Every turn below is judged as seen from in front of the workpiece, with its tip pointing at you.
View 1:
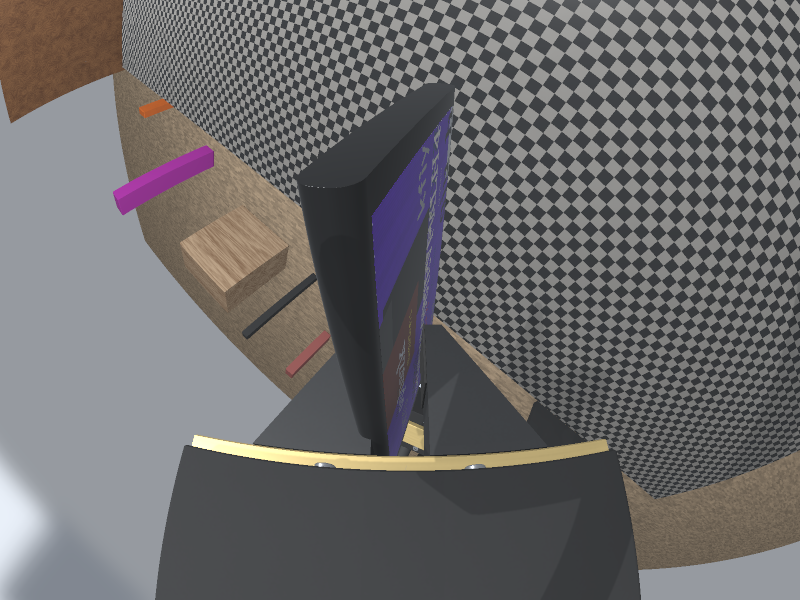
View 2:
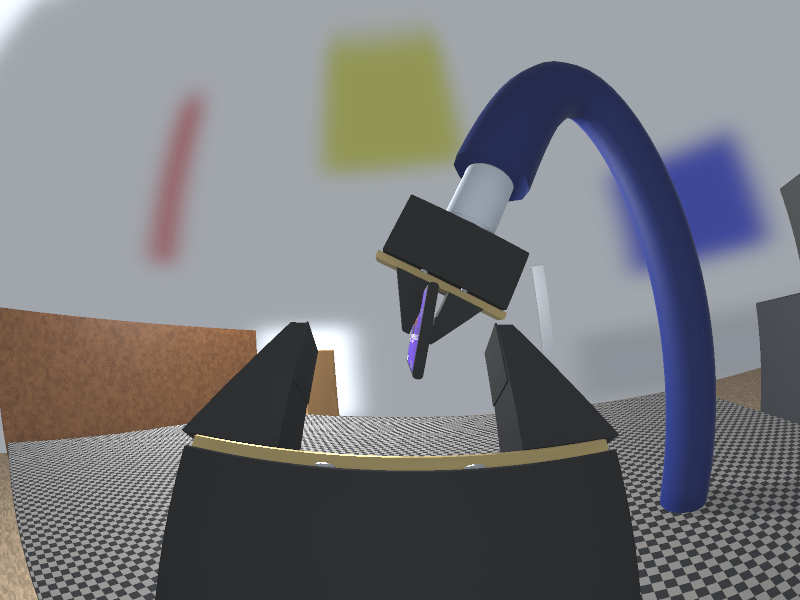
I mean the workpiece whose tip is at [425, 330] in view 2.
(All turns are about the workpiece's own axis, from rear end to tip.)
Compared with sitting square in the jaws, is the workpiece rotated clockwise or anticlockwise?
Anticlockwise
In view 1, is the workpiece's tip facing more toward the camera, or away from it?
Away
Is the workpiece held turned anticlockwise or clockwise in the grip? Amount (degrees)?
Anticlockwise, 16 degrees
